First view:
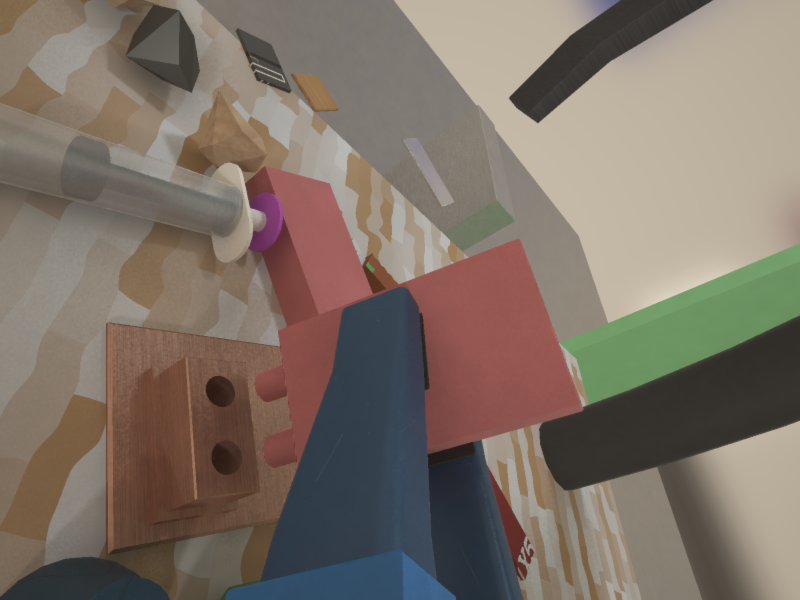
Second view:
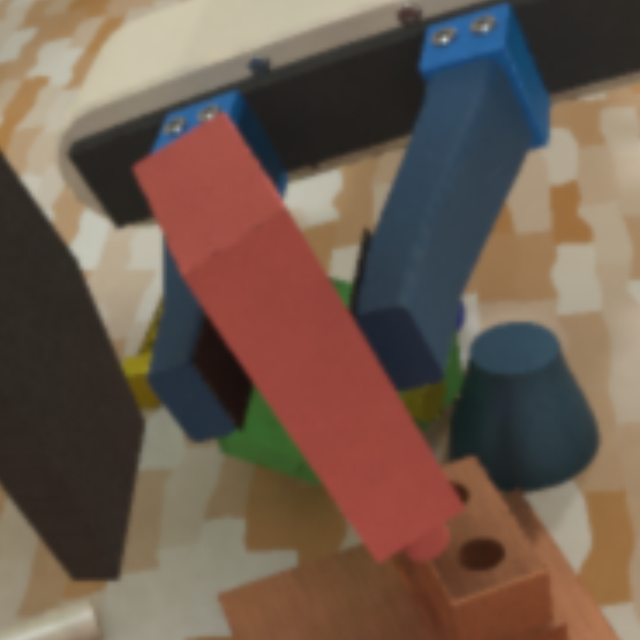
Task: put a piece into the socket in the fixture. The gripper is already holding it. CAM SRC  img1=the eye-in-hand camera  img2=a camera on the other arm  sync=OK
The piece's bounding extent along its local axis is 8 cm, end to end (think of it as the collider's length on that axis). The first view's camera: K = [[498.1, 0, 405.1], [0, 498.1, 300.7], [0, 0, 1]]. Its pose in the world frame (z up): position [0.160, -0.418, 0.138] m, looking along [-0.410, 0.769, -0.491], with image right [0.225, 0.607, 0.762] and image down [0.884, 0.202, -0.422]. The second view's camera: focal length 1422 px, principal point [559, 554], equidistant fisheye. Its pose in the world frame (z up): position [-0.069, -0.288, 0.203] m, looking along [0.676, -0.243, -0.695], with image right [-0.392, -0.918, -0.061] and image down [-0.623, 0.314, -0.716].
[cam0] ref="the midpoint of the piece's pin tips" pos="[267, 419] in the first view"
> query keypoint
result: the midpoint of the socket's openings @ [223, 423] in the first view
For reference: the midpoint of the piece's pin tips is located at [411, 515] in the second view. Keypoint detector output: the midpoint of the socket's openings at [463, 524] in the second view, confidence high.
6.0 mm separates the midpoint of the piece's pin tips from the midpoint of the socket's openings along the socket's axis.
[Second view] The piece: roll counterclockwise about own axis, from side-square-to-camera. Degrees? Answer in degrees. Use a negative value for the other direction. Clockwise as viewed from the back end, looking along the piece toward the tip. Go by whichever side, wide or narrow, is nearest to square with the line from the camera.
-1
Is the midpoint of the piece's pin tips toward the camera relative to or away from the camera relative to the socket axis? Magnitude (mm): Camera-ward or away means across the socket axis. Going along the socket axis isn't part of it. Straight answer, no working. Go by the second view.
Toward, 1.7 mm
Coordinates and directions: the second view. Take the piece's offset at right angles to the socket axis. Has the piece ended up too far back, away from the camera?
No
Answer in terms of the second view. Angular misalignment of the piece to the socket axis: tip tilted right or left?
Right
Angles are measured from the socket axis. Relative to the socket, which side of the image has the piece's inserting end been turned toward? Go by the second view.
Right
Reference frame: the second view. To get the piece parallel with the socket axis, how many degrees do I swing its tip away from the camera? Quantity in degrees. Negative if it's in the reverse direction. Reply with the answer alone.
-3
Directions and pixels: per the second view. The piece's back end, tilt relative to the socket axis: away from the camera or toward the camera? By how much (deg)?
Toward, 3°
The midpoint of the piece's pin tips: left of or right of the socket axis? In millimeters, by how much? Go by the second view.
Left, 9.3 mm
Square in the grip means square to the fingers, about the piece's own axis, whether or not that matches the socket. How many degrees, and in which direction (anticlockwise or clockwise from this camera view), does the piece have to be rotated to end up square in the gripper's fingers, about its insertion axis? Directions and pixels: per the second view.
28°, clockwise
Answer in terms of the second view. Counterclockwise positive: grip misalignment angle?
+28°
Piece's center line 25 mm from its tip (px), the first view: [346, 392]
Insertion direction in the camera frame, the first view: [-0.76, 0.42, 0.49]
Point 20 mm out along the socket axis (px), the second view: [451, 443]
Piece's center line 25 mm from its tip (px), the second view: [354, 426]
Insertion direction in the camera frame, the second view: [0.06, 0.72, 0.70]
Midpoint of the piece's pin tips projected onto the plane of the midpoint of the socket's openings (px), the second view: [415, 538]
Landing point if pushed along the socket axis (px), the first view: [253, 425]
